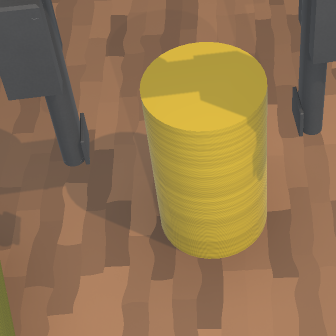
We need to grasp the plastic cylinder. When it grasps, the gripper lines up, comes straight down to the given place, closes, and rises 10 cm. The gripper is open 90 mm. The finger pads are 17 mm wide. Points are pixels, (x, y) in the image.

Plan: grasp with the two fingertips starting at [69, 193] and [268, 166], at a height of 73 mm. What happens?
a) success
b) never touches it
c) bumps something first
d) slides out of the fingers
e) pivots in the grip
d
